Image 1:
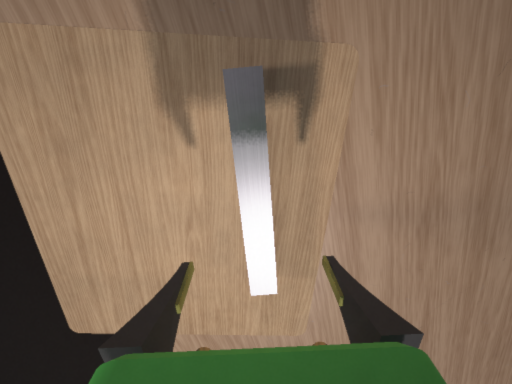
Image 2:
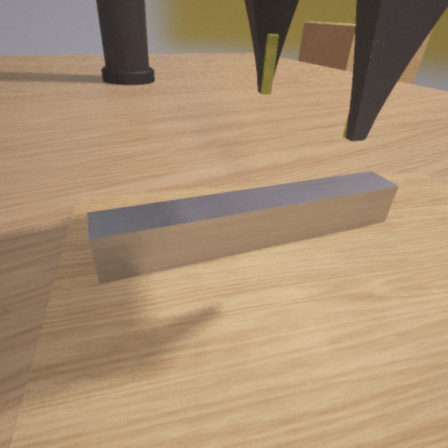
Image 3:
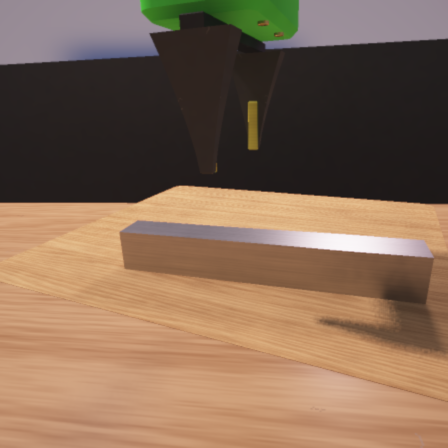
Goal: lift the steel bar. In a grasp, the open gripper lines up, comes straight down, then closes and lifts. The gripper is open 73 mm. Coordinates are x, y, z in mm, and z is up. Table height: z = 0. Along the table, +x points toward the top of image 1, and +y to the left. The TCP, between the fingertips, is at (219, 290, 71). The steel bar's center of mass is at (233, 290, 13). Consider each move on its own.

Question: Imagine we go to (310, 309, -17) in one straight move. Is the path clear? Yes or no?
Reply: No

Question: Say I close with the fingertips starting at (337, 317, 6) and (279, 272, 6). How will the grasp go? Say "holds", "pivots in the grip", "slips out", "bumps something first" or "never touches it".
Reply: slips out

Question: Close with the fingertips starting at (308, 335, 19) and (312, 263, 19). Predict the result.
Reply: It swings in the fingers, since they grip too far from its center of mass.
